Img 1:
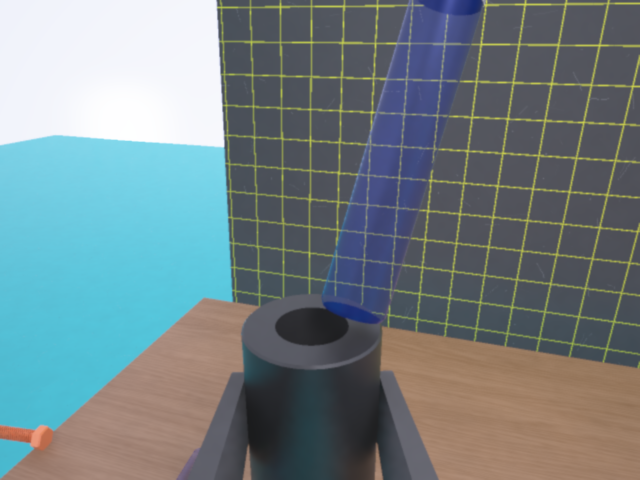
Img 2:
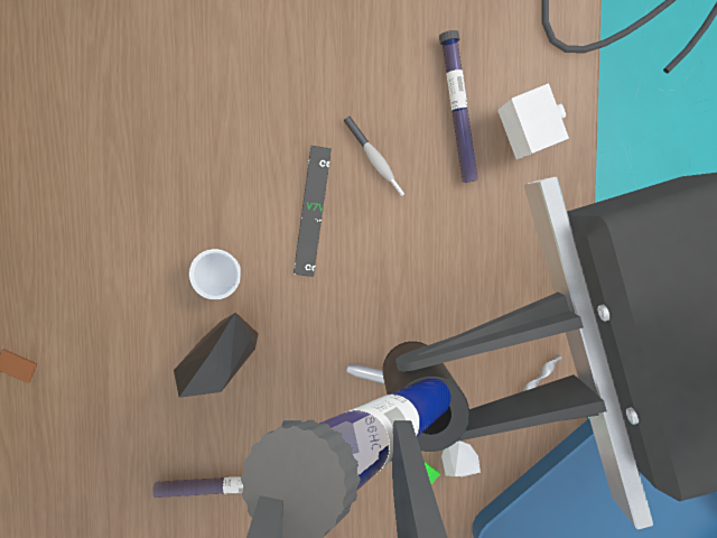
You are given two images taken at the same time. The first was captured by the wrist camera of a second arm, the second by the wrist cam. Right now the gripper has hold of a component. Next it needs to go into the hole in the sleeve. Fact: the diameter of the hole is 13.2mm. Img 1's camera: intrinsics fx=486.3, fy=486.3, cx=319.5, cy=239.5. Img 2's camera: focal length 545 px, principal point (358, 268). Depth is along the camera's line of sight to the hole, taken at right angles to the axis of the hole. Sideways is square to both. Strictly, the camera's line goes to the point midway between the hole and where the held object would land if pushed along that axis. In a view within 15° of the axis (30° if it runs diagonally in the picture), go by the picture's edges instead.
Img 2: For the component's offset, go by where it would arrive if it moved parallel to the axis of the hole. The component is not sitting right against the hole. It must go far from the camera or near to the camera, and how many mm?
Far from the camera, by 7 mm.
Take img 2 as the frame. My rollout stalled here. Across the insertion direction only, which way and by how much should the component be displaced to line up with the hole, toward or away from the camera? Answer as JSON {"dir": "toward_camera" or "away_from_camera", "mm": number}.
{"dir": "away_from_camera", "mm": 7}
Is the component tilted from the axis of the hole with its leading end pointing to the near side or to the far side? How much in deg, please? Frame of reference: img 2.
18.5 degrees to the far side
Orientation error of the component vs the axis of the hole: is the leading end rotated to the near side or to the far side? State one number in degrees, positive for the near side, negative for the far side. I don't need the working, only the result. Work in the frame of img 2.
-18.5
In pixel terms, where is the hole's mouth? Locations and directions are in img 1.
(311, 325)
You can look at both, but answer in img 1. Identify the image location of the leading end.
(351, 312)
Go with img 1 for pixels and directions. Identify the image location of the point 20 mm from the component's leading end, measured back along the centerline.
(386, 200)
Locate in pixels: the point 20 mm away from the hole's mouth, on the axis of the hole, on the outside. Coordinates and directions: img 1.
(311, 218)
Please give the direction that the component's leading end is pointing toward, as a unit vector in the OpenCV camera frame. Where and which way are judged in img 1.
[-0.28, 0.95, 0.10]
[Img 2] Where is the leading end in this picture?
(433, 396)
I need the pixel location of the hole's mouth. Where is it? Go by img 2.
(431, 414)
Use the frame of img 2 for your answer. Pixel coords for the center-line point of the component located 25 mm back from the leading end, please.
(417, 406)
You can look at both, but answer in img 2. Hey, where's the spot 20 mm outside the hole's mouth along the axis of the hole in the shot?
(441, 439)
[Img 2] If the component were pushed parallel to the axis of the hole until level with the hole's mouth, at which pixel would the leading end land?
(431, 393)
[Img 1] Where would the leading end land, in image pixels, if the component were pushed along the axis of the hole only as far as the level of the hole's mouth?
(351, 330)
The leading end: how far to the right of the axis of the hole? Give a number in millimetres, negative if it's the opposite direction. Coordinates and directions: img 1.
+7
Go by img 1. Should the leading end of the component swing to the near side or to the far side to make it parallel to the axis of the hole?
Far side
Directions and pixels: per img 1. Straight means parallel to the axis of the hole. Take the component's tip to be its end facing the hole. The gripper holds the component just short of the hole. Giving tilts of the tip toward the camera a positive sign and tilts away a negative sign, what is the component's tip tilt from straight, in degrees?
+15.0°
